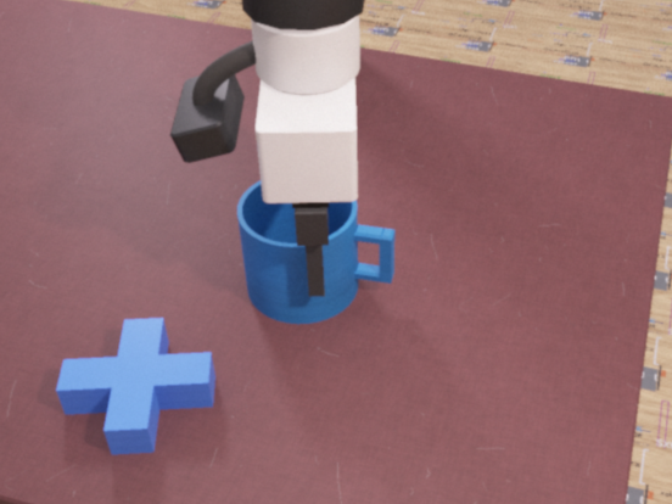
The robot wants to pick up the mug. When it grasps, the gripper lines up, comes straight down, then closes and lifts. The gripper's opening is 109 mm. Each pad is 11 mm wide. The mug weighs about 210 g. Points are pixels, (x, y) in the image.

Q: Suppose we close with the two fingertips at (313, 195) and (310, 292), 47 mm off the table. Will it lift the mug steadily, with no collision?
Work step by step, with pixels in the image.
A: Way in: clear.
The fingers overlap it by 30 mm from their tips.
Width at the pads: 84 mm
Once gripped, the pads press on it about 10° from head-on.
Weight: about 210 g
Center of mass: (308, 255), 5 mm horizontally from the middle of where it's gripped
The pads can hold that.
Answer: Yes
